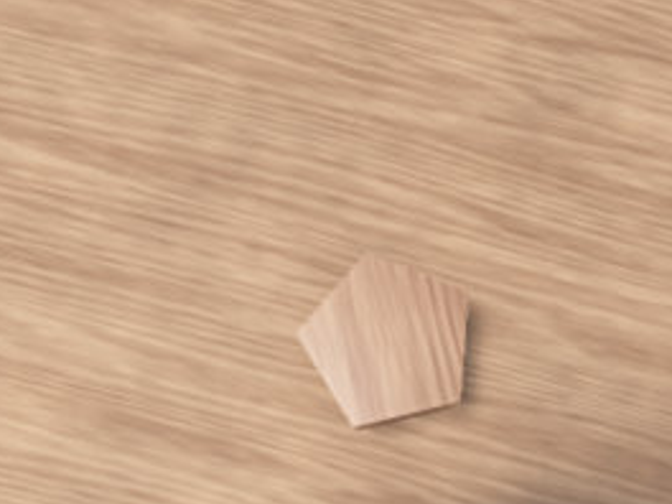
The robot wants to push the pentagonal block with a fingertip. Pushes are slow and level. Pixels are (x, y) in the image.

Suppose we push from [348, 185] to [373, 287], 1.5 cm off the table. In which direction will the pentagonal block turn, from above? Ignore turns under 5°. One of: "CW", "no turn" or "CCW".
no turn

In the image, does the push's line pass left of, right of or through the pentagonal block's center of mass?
Through it

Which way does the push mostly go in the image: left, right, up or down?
down
